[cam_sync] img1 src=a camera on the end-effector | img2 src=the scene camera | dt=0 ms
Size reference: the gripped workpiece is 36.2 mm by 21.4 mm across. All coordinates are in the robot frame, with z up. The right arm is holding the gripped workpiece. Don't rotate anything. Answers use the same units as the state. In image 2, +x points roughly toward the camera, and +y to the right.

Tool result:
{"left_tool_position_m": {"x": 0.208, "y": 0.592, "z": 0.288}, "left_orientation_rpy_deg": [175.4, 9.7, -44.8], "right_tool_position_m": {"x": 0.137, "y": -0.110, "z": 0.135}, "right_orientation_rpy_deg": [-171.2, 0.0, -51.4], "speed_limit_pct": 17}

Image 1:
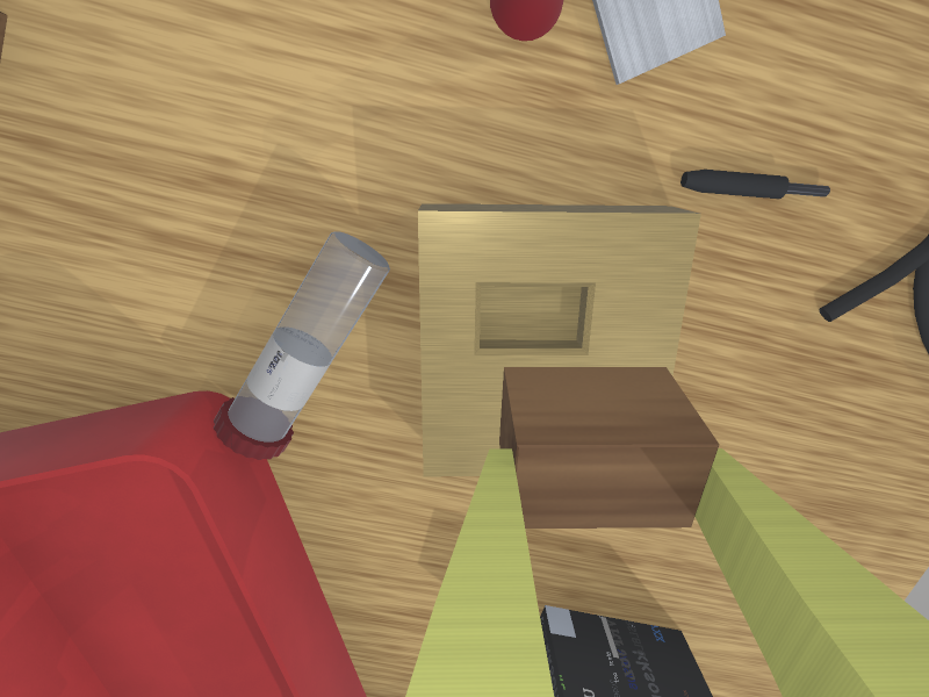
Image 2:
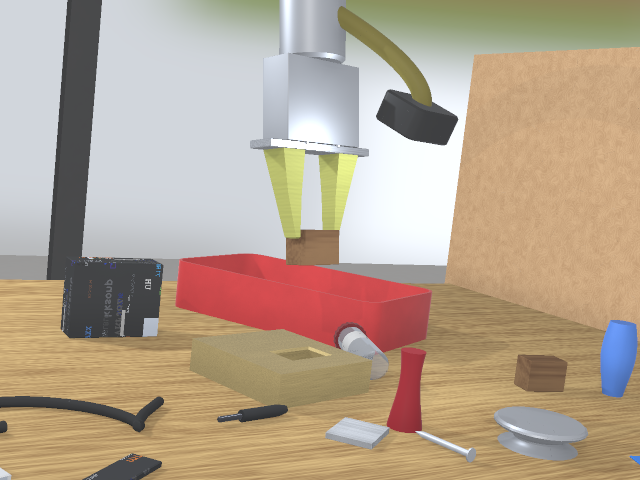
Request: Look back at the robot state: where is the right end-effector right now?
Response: {"x": 0.137, "y": -0.110, "z": 0.135}
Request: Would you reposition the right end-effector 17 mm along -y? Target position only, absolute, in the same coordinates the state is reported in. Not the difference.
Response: {"x": 0.137, "y": -0.127, "z": 0.135}
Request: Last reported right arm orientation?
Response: [-171.2, 0.0, -51.4]
